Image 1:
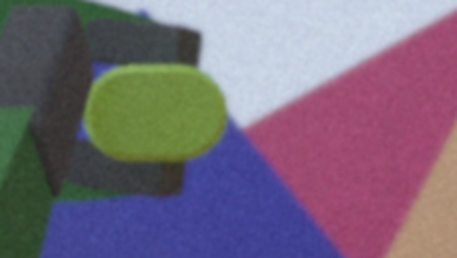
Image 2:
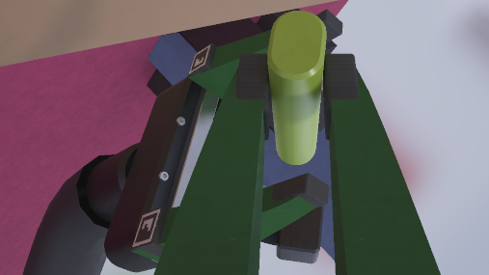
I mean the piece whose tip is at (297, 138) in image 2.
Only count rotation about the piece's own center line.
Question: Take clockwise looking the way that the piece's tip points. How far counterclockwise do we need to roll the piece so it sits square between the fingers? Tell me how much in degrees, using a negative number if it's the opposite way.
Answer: 7

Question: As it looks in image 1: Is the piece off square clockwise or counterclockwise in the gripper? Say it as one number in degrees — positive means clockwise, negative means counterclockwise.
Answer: -7

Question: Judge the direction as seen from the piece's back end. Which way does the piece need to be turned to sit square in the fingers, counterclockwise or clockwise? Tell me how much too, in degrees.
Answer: counterclockwise, 7°

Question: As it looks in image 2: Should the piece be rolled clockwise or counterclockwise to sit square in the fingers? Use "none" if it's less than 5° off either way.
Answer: counterclockwise
